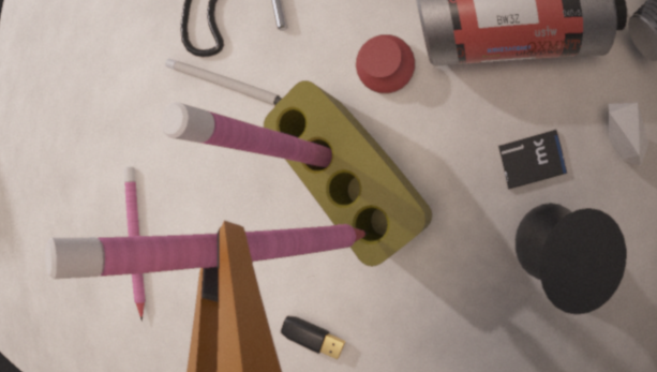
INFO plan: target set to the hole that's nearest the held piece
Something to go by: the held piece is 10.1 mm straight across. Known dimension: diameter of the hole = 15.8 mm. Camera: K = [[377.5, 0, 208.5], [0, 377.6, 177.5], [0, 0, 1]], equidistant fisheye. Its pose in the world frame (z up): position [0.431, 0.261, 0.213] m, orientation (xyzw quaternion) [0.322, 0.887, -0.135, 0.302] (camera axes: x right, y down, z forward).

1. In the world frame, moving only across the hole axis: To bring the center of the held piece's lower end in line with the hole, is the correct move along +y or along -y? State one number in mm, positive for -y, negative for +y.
2.2
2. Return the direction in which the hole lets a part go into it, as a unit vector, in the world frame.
[0.00, 0.00, -1.00]
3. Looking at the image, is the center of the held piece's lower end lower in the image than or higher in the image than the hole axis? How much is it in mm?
Lower, 3.7 mm
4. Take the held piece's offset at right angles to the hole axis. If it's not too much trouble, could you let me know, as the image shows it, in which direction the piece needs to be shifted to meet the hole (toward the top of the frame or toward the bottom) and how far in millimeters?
Toward the top of the frame, 3.7 mm
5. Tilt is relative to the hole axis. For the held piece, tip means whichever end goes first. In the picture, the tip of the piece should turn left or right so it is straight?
left
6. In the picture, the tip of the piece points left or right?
right
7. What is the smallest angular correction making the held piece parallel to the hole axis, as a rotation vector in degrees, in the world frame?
[-11, -13, 0]
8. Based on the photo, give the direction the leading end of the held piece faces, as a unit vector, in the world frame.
[-0.22, 0.19, -0.96]
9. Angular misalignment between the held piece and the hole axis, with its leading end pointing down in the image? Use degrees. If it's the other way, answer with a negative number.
1
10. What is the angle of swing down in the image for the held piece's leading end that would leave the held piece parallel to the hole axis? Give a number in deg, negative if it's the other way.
-1
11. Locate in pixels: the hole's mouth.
[370, 224]
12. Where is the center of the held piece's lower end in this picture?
[367, 233]
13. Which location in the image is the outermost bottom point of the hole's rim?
[370, 242]
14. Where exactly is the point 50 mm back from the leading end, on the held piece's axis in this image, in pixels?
[294, 242]
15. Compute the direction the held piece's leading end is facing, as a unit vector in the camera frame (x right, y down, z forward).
[0.82, 0.04, 0.57]
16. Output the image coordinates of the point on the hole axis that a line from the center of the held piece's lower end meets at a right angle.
[369, 225]
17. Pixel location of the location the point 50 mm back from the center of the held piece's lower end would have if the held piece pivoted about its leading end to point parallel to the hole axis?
[329, 246]
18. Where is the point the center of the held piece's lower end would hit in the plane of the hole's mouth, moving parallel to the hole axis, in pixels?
[368, 232]
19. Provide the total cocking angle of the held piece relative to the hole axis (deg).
17°
